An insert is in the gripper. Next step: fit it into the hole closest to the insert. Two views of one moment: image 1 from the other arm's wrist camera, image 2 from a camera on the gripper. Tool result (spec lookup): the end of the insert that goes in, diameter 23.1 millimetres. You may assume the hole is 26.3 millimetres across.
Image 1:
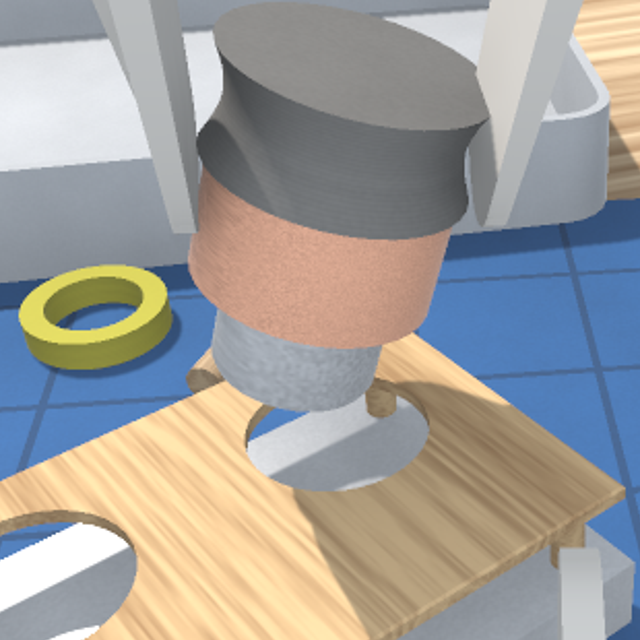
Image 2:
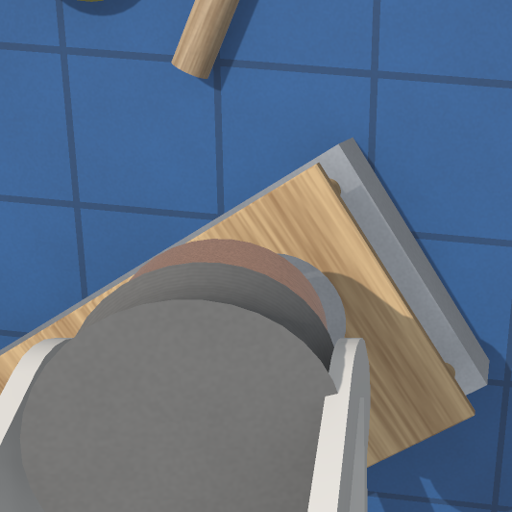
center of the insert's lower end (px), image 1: (292, 363)
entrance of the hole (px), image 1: (337, 429)
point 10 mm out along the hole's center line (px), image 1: (330, 373)
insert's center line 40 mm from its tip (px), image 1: (350, 105)
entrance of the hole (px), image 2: (278, 318)
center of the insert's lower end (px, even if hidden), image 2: (232, 307)
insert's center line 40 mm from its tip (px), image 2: (198, 418)
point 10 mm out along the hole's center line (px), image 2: (259, 339)
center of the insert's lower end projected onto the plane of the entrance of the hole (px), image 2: (250, 291)
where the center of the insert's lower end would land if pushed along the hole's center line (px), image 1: (299, 410)

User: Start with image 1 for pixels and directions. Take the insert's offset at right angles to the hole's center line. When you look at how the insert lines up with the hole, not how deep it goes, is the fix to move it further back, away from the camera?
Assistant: No

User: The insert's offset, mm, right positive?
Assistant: -5 mm

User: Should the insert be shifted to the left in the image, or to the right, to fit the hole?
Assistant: It should be shifted to the right.
